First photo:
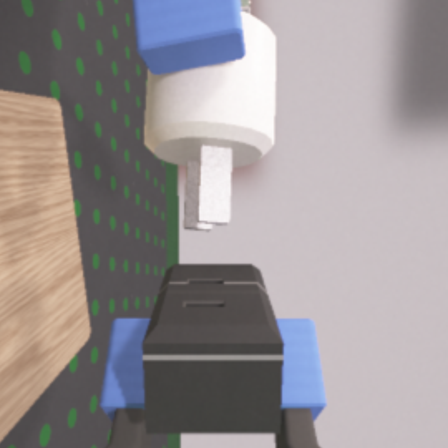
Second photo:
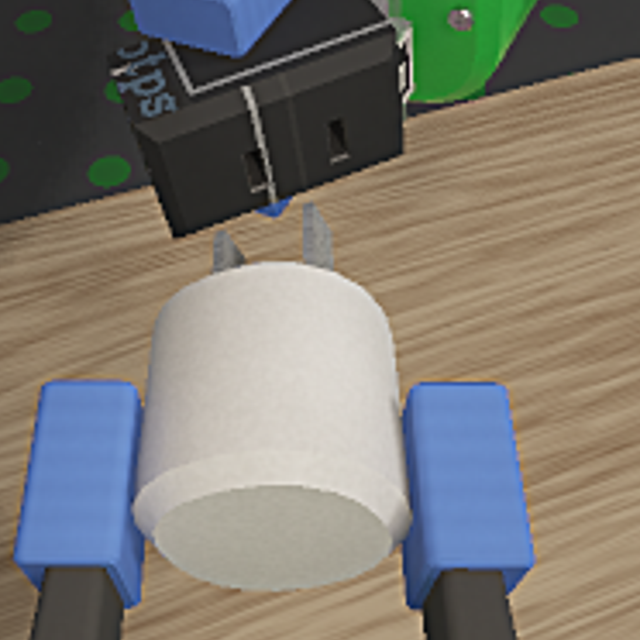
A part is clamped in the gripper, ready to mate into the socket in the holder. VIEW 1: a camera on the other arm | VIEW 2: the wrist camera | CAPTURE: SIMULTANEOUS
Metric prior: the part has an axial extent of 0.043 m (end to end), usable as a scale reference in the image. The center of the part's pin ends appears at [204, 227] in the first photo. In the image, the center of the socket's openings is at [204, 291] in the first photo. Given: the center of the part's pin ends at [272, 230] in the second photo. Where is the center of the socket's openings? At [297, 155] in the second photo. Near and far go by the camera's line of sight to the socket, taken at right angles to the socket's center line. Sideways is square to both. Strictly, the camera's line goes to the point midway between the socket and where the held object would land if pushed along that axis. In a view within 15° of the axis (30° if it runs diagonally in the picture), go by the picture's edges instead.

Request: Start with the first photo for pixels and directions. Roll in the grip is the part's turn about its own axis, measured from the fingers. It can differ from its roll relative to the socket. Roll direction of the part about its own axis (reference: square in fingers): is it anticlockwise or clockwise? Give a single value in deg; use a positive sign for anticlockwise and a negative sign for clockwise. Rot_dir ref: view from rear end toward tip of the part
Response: 24.9
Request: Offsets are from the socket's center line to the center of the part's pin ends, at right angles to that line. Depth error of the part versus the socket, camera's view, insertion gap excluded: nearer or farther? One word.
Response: farther
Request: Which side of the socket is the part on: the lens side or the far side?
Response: the far side
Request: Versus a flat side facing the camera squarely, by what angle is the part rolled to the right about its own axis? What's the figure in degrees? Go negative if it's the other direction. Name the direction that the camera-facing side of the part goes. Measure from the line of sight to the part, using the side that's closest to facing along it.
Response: 14.9
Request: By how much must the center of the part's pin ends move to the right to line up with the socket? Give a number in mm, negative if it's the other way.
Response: 0
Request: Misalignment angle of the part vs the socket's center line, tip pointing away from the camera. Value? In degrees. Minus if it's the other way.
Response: -19.9
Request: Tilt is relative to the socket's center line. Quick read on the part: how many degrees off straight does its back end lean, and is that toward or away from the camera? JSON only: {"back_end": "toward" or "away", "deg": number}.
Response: {"back_end": "away", "deg": 19.9}
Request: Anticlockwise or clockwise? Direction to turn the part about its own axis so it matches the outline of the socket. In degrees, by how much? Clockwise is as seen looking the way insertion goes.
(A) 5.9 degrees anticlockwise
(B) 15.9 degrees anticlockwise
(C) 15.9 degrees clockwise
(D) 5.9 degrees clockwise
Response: C
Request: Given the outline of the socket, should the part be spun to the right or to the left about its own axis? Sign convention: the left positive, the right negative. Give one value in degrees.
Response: 15.9
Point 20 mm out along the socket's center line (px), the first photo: [204, 193]
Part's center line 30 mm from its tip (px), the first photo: [210, 92]
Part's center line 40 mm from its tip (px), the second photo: [272, 515]
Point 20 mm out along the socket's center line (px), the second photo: [353, 252]
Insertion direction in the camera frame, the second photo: [-0.33, -0.65, 0.68]
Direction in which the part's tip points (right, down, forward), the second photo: [0.01, -0.70, 0.71]
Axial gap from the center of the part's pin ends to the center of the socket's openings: 12 mm
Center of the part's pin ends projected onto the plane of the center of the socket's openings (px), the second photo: [245, 175]
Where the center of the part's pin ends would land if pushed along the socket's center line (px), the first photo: [205, 278]
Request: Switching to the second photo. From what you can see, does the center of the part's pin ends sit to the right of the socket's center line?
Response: No
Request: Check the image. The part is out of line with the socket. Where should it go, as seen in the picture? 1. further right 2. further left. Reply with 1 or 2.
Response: 1
